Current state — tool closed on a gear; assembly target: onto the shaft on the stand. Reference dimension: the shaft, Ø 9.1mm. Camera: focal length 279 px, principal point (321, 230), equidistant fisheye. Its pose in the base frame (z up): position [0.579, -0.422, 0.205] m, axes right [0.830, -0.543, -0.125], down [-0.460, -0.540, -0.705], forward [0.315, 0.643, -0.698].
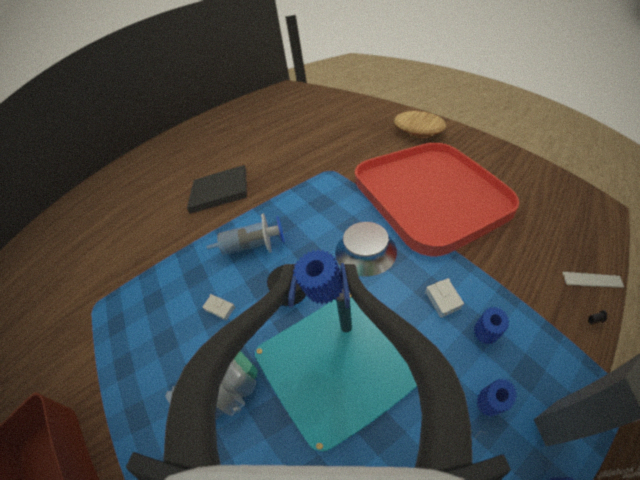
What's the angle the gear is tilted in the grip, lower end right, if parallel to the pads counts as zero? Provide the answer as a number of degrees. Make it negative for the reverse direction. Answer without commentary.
+16

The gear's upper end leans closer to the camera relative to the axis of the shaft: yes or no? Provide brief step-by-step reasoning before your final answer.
Lower end at (324, 285)
20 mm back along its center line: (314, 268)
If it were straight, that would be at (320, 264)
The difference has a component of 2.4 px closer to the camera
At about 1.5 px/mm, that's 2.4 / 1.5 = 1.6 mm
Its upper end leans asin(1.6 / 20) = 5° that way, so its lower end points farther from the camera
Final answer: Yes

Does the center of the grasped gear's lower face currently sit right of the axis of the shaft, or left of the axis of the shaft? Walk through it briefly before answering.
Lower end at (324, 285), shaft at (342, 294)
Gap along the axis ≈ 13.7 mm
Pushed straight on, it lands at (327, 297)
Its miss has a component of 15.4 px left
Scale that way ≈ 1.62 px/mm
Offset = 15.4 / 1.62 = 9.5 mm
Final answer: Left

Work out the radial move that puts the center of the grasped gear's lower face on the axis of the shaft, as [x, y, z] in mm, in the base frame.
[8.9, -3.5, 0.0]

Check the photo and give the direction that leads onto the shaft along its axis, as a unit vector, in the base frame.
[0.00, 0.00, -1.00]

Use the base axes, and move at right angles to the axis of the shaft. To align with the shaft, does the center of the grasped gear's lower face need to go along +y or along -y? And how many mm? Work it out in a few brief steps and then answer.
Move right ≈ 9.5 mm, along [0.89, -0.45, 0.00]
Move farther from the camera ≈ 0.9 mm, along [0.45, 0.89, 0.00]
y: 9.5 × -0.45 + 0.9 × 0.89 = -3.5 mm
Final answer: 3.5 mm -y

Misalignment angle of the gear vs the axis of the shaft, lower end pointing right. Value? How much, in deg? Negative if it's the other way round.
+9

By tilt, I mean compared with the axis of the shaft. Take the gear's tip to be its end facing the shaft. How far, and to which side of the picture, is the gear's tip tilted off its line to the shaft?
9° to the right

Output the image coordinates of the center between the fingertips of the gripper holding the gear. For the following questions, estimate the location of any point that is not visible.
(319, 266)

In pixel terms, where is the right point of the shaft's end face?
(347, 293)

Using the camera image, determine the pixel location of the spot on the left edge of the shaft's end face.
(336, 295)

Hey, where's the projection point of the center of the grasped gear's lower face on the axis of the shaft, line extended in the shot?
(340, 281)
